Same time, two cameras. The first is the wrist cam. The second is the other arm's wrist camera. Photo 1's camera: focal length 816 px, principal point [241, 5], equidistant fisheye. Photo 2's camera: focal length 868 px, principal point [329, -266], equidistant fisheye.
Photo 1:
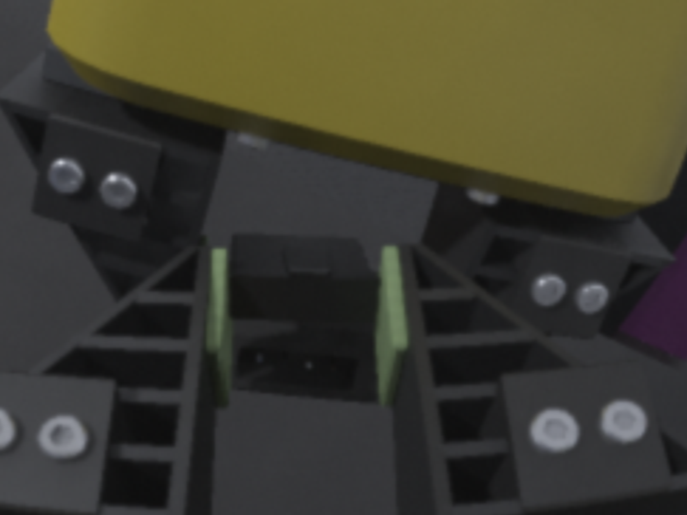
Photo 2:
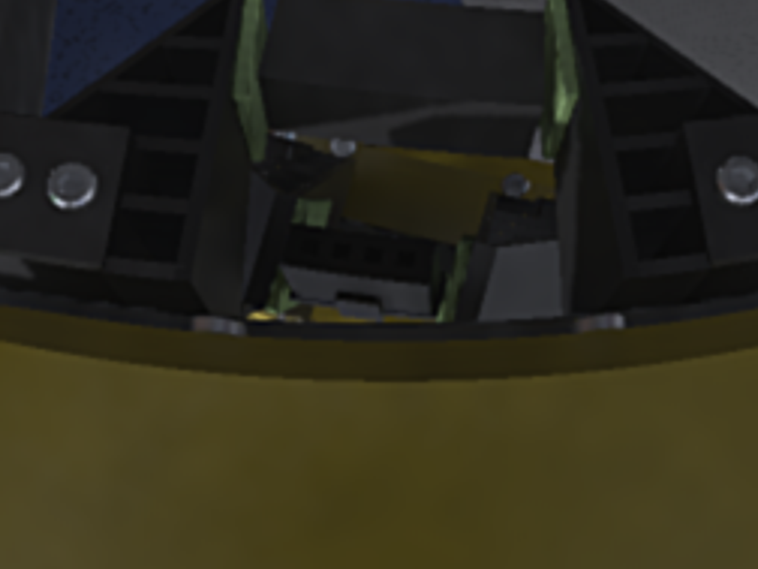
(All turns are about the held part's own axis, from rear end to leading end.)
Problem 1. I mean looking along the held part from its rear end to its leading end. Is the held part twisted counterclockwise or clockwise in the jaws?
clockwise

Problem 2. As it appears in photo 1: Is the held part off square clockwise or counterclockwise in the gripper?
clockwise

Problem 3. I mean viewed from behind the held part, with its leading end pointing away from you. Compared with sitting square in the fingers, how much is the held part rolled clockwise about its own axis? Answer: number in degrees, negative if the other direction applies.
6
